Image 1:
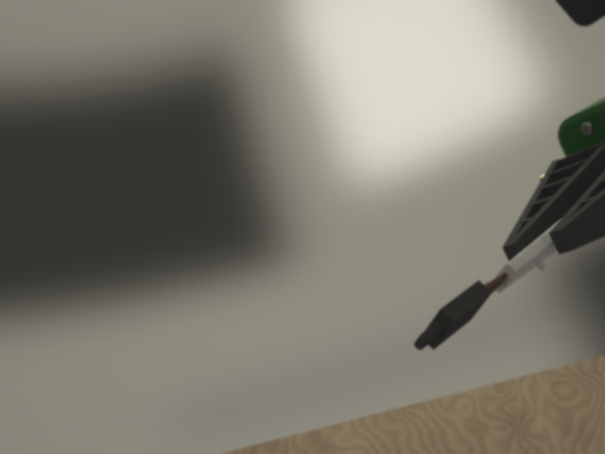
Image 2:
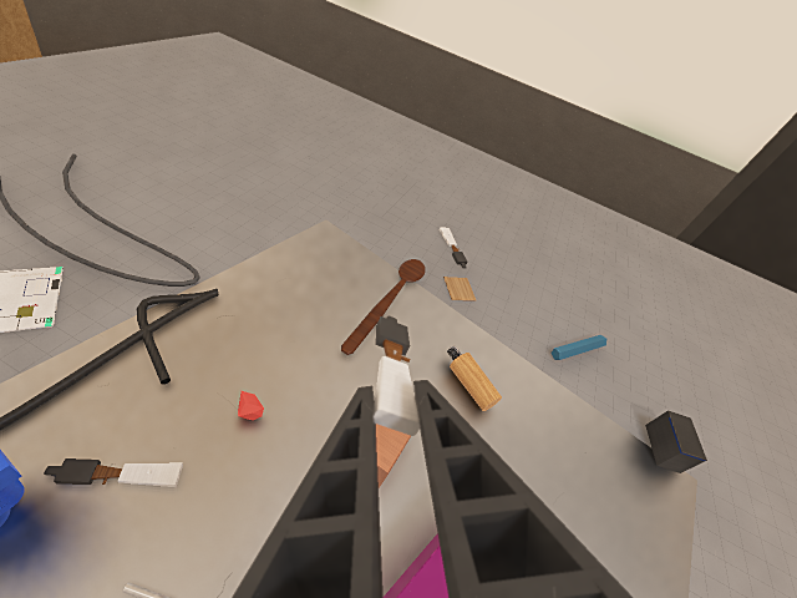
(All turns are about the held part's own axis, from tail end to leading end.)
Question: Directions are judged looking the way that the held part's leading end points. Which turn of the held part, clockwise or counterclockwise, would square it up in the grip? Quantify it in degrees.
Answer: counterclockwise, 29 degrees
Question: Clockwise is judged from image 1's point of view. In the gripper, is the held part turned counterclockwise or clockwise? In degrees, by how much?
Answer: counterclockwise, 29 degrees
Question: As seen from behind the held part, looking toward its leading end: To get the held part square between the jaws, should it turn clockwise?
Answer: no
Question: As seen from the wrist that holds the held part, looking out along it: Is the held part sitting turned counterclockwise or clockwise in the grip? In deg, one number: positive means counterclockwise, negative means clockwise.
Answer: -29
